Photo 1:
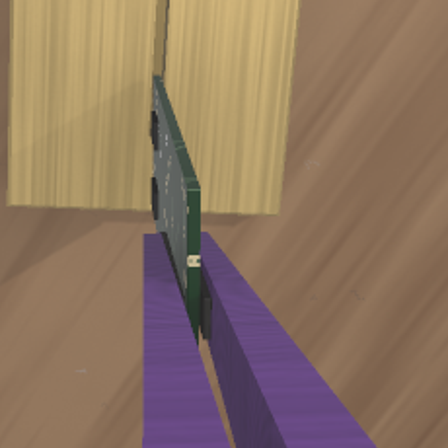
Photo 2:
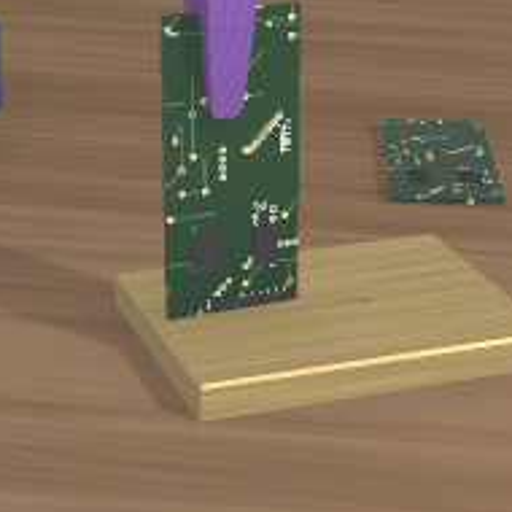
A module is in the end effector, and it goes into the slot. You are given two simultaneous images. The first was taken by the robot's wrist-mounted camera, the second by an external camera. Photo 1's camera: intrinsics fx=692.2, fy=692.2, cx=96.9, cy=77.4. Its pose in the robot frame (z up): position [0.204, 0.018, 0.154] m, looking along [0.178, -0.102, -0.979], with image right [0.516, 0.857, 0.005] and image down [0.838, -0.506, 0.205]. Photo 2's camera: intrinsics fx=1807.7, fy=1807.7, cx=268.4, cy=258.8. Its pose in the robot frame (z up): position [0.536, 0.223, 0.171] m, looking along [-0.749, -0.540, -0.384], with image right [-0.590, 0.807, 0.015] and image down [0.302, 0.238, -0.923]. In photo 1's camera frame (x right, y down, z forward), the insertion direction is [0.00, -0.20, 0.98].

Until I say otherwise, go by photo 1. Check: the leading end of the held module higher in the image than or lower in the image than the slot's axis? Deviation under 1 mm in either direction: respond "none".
Lower
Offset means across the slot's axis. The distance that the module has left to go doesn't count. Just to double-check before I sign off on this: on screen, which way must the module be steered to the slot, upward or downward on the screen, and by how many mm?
Upward, 16.6 mm
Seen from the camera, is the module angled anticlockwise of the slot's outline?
Yes
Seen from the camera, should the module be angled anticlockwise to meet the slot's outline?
No
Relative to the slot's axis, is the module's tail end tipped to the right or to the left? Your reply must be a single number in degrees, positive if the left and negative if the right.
1
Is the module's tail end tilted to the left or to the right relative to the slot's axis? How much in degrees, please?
Left, 1°
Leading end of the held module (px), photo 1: [156, 143]
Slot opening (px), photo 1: [159, 65]
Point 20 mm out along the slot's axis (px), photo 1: [168, 85]
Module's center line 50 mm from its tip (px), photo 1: [179, 246]
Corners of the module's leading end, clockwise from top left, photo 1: [152, 74], [160, 74], [160, 209], [152, 209]
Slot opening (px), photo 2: [303, 308]
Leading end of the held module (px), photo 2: [232, 308]
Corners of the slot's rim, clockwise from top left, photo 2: [233, 315], [366, 296], [371, 301], [237, 319]
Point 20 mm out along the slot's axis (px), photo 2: [305, 223]
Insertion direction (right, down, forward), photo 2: [-0.01, 0.92, 0.38]
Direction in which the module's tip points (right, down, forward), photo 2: [0.00, 0.93, 0.37]
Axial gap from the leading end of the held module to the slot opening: 2.3 mm
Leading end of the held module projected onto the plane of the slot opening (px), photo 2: [232, 318]
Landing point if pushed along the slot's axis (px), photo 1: [155, 140]
